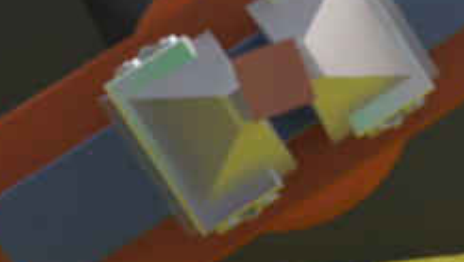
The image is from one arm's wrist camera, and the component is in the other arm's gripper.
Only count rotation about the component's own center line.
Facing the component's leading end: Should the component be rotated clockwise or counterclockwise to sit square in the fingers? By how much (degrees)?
Counterclockwise, 12 deg
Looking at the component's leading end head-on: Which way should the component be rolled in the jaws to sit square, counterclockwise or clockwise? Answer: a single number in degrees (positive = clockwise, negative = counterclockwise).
-12
